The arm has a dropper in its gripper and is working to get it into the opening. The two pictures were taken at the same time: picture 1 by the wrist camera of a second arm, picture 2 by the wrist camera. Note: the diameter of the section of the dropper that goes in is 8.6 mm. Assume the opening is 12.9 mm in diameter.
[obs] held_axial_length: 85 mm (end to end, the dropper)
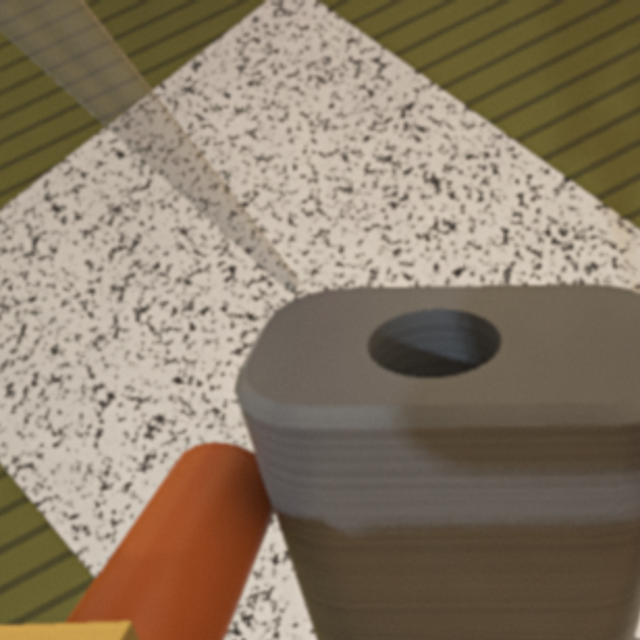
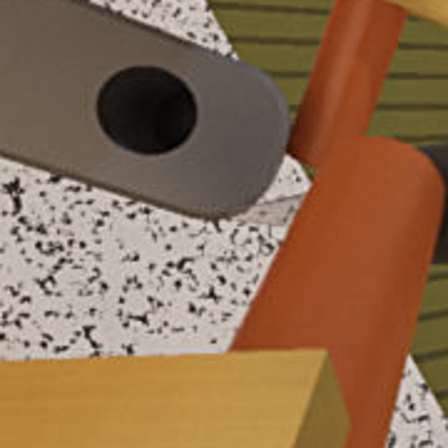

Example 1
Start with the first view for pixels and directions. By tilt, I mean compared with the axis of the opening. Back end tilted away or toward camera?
toward

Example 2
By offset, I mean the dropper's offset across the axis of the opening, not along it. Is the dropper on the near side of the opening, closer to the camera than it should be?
No

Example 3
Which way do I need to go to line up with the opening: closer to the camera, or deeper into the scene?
Closer to the camera.

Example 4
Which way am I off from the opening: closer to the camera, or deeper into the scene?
Deeper into the scene.

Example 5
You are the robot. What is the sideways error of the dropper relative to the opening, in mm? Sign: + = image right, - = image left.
-13.1 mm

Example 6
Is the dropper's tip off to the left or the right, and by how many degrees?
The right, 28°

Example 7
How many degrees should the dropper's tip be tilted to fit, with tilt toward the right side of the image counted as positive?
-28°

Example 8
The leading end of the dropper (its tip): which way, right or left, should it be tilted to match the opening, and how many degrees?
Left, 28°
